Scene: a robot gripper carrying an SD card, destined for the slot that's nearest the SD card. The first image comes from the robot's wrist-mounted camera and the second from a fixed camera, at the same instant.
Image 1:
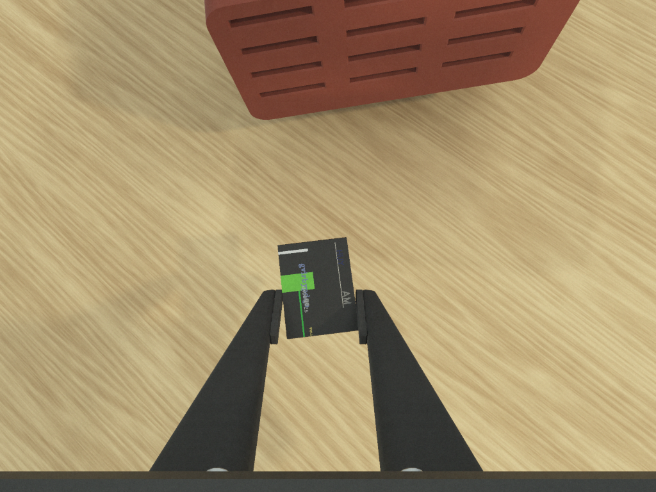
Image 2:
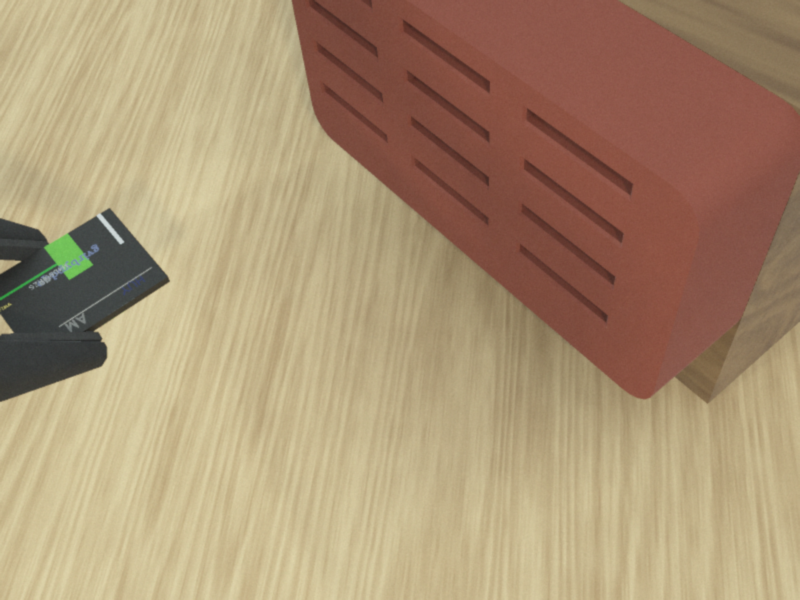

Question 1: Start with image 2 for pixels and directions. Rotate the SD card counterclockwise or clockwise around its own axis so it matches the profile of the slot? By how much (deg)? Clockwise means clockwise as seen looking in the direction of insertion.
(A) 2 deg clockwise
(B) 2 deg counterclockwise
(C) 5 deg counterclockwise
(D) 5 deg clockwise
C
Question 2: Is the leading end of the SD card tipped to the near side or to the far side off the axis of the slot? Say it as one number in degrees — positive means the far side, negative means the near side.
0
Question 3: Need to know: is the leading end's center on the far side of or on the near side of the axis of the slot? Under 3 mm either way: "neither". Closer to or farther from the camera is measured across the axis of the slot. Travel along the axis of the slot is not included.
neither
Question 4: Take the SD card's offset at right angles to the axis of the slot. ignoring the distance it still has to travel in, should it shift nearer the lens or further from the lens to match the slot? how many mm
further from the lens, 2.3 mm
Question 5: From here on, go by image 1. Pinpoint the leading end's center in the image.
(312, 241)
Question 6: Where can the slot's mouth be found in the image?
(292, 91)
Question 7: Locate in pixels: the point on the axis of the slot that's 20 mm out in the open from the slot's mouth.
(297, 138)
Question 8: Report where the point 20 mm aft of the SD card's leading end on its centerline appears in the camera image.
(318, 298)
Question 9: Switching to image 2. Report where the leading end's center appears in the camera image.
(139, 243)
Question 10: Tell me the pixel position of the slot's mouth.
(353, 113)
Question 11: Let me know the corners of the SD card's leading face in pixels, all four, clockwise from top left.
(109, 207), (168, 276), (170, 281), (112, 213)
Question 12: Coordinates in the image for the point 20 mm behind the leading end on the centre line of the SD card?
(59, 294)
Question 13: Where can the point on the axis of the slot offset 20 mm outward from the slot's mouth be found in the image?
(287, 155)
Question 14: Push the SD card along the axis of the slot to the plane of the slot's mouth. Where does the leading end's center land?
(354, 108)
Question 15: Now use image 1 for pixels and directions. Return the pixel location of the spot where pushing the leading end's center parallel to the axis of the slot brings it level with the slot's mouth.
(293, 87)
